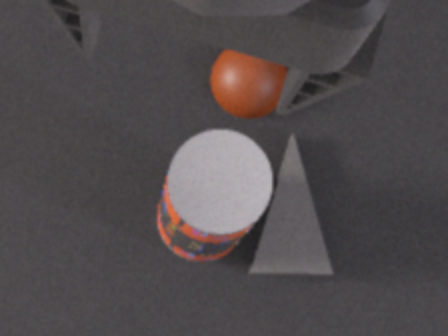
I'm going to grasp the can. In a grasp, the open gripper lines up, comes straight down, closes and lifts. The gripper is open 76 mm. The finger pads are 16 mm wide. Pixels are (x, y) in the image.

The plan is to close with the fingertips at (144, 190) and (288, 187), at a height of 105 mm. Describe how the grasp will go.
It's held firmly, and lifts cleanly.
